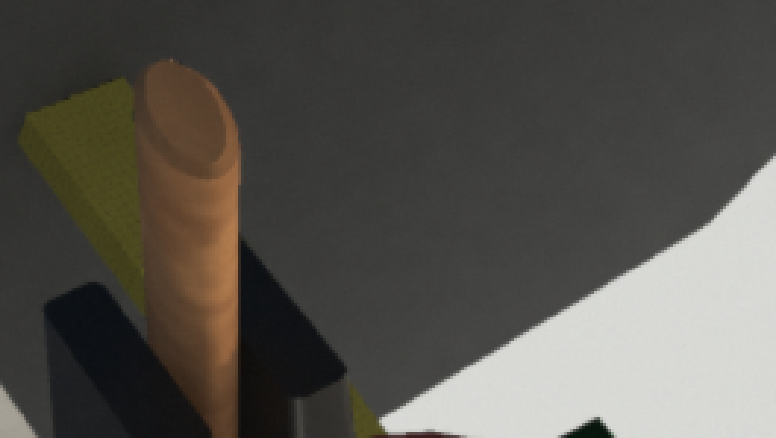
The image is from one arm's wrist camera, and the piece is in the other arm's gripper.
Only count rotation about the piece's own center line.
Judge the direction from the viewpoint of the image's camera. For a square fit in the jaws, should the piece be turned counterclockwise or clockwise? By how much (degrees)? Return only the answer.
counterclockwise, 8°
